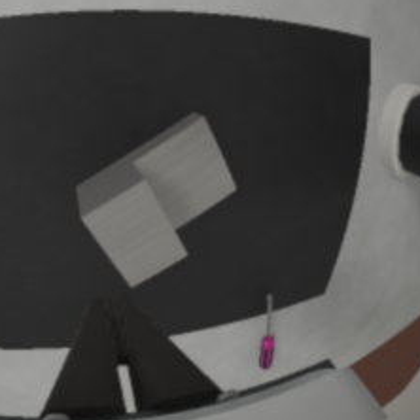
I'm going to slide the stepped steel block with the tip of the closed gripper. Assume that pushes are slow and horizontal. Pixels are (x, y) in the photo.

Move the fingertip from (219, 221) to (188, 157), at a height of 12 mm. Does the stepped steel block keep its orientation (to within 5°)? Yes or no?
No

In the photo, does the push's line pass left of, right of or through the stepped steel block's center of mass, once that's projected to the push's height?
Right of it

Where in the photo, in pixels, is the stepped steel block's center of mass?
(148, 204)

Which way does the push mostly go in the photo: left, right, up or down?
up
